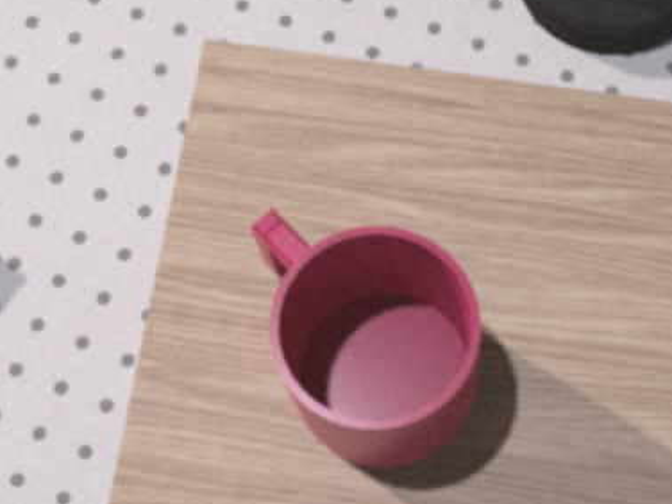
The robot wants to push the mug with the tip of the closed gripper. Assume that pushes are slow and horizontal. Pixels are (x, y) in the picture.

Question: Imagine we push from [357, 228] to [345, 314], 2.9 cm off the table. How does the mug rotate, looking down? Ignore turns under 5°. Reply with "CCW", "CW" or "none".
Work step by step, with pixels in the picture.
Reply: In the picture, it goes mostly down.
The center of mass is at [371, 346].
The push's line passes left of the center of mass.
Pushing down, left of the center of mass, turns it counterclockwise.
Answer: CCW
